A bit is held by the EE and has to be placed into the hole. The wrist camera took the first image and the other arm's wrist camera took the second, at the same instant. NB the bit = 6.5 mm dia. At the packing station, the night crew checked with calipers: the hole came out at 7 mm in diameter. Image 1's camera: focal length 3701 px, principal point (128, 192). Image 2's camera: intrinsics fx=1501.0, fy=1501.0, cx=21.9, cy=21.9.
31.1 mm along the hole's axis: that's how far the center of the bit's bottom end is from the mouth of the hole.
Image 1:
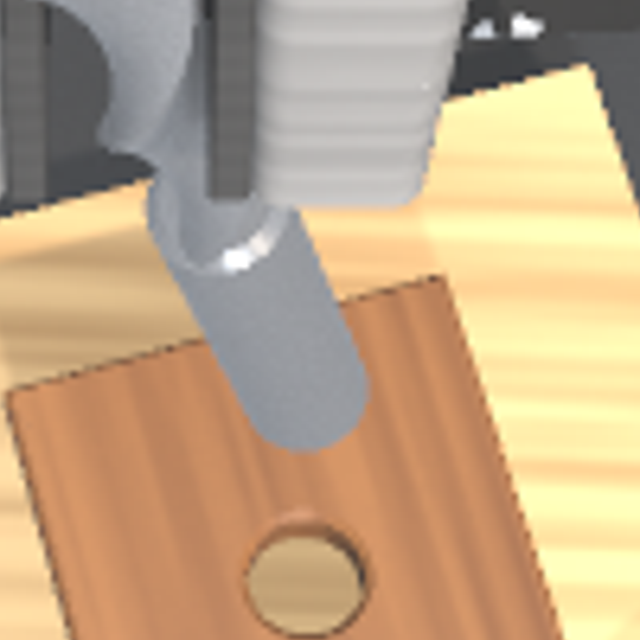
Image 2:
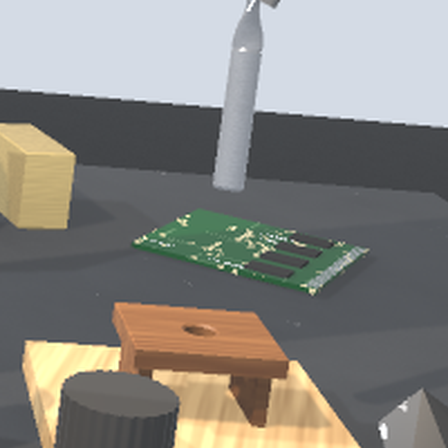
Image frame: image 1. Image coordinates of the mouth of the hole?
(306, 574)
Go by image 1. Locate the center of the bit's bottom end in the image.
(307, 394)
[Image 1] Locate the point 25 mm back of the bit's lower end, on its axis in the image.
(232, 236)
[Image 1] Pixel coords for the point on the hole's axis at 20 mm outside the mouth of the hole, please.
(321, 483)
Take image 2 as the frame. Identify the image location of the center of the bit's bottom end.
(227, 189)
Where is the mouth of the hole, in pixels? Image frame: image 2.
(200, 329)
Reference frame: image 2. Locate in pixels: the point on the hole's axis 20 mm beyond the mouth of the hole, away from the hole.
(212, 240)
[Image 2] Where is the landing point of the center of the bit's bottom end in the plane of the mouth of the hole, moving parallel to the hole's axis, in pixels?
(208, 329)
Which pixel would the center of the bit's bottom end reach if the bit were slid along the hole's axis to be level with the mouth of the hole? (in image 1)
(285, 547)
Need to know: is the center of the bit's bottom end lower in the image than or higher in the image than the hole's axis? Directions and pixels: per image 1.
Higher
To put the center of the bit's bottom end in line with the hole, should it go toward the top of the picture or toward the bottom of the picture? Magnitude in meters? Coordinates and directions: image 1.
Down, 0.002 m
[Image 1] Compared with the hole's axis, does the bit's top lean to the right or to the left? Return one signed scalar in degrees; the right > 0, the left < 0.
-10.2
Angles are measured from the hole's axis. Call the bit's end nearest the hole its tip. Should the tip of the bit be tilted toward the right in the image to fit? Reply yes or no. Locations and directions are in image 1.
no
